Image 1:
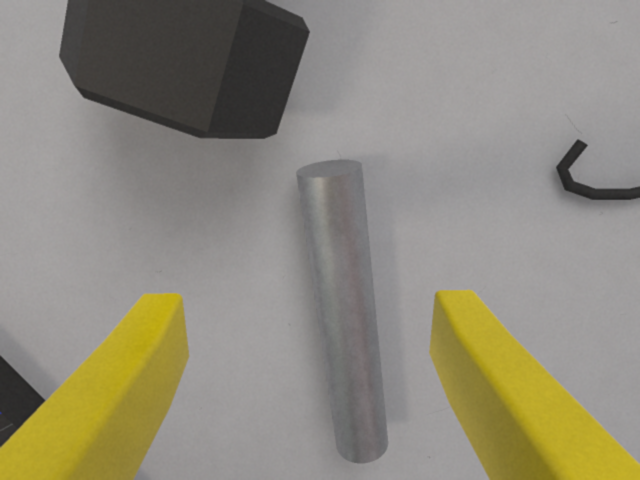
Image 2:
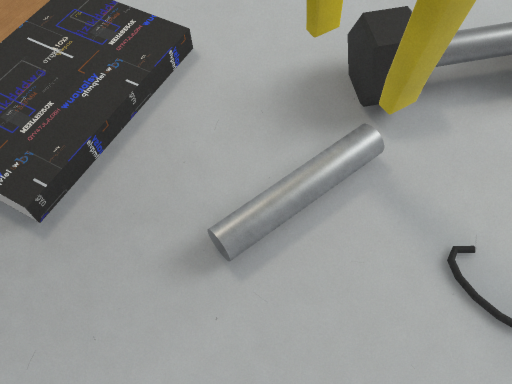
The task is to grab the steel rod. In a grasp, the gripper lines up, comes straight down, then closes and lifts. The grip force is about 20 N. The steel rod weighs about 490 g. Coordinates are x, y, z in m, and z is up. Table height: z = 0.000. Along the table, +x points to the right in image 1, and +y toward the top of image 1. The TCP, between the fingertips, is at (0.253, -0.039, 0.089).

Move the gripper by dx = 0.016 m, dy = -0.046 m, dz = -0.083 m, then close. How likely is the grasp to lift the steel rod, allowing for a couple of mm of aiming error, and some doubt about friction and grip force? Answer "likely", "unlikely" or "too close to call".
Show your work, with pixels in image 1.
Open fingertips: (276, 316) and (414, 314)
Their height above the table: 0.006 m
Way in: clear.
The fingers overlap it by 0.018 m from their tips.
Width at the pads: 0.026 m
Once gripped, the pads press on it about 5° from head-on.
Weight: about 490 g
Center of mass: (347, 321), 0.000 m horizontally from the middle of where it's gripped
The pads can hold that.
Answer: likely

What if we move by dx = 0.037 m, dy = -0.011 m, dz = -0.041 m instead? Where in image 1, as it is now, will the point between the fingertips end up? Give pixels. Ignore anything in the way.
(422, 288)

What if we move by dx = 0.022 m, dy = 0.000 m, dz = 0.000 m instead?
(398, 324)
